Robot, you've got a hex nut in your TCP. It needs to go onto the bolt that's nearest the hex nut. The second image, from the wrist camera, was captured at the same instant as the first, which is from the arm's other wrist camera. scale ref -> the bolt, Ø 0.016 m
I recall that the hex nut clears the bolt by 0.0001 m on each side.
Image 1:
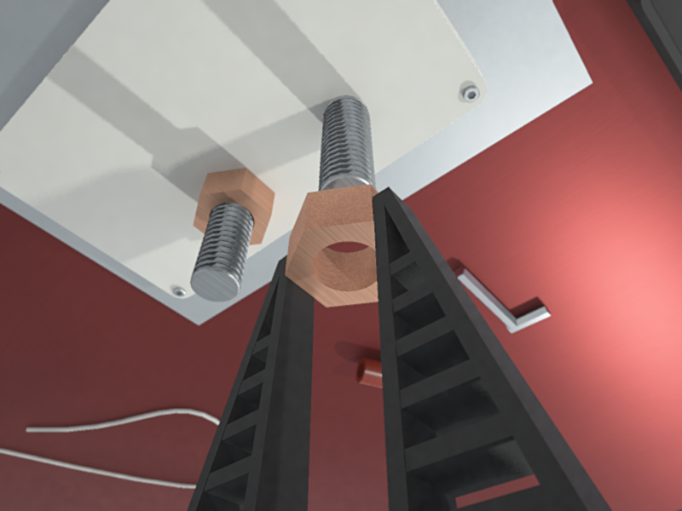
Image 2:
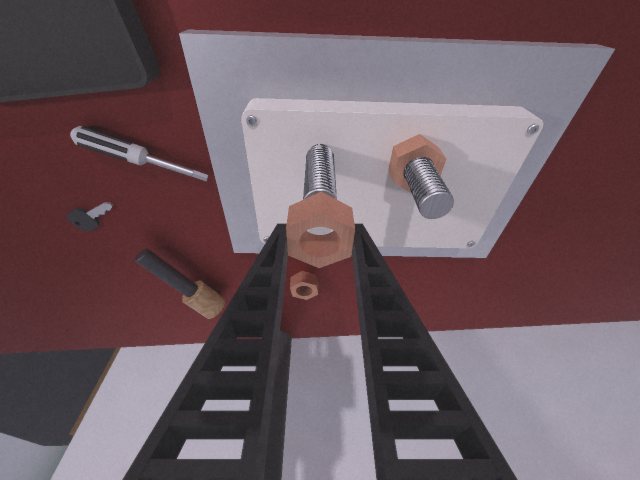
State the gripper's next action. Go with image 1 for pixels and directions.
It's lined up and straight, so slide it straight on.

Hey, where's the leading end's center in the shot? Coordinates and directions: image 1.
(347,229)

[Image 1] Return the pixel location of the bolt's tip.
(347,200)

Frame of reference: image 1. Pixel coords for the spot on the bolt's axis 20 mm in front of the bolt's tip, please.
(347,251)

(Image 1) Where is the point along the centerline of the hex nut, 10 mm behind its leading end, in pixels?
(347,256)

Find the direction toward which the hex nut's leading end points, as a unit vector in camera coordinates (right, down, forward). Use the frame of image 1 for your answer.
[0.00, -0.68, 0.73]

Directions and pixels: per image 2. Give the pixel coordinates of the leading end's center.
(320,220)

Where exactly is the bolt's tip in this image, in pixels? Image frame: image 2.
(320,203)

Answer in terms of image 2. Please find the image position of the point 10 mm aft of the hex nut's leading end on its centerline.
(320,236)

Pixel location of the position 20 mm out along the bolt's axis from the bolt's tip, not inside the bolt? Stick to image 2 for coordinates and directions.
(320,233)

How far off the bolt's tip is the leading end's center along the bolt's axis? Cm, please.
1.2 cm

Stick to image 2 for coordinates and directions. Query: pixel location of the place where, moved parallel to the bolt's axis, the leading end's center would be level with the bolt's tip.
(320,204)

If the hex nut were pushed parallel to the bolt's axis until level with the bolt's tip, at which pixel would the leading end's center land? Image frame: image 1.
(347,200)
